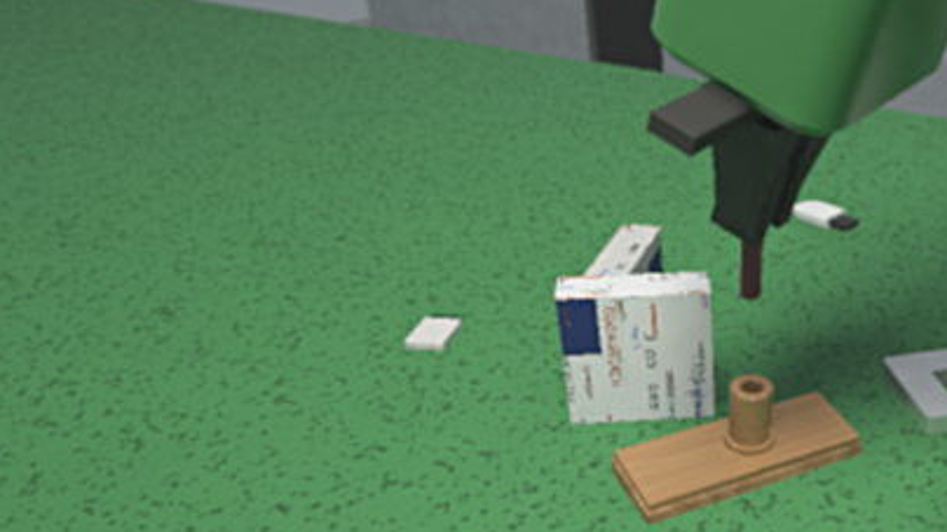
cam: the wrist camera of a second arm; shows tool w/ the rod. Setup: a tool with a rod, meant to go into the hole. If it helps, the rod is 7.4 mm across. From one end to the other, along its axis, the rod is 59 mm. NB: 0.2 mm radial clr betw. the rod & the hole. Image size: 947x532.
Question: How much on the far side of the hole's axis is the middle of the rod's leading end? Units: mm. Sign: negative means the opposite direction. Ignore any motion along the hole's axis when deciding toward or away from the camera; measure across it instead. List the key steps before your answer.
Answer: Tip at (750, 296), hole at (751, 386)
Gap along the axis ≈ 29.2 mm
Pushed straight in, it lands at (747, 368)
Its miss has a component of 18.1 px away from the camera
Scale that way ≈ 1.67 px/mm
Offset = 18.1 / 1.67 = 10.8 mm
Answer: 10.8
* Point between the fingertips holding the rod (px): (750, 221)
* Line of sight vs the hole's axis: 54°
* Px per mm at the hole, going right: 2.9
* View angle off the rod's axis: 59°
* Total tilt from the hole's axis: 0°
